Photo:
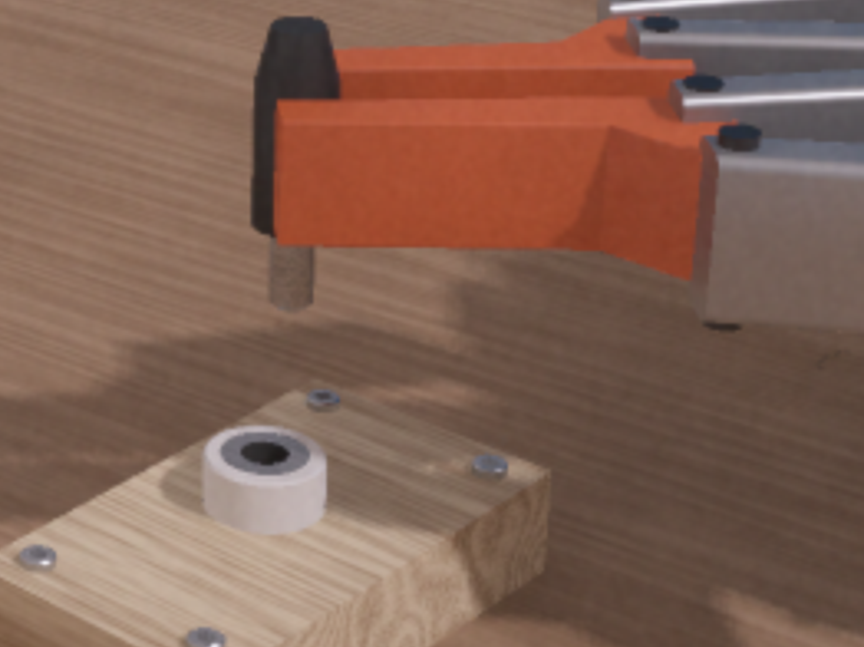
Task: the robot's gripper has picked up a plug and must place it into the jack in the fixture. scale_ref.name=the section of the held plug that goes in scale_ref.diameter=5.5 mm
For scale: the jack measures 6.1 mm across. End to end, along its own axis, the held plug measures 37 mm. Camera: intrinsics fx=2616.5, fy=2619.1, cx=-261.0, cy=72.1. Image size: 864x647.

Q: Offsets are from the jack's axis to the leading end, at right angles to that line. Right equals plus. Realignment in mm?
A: -2.6 mm
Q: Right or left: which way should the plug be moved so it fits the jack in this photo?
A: left
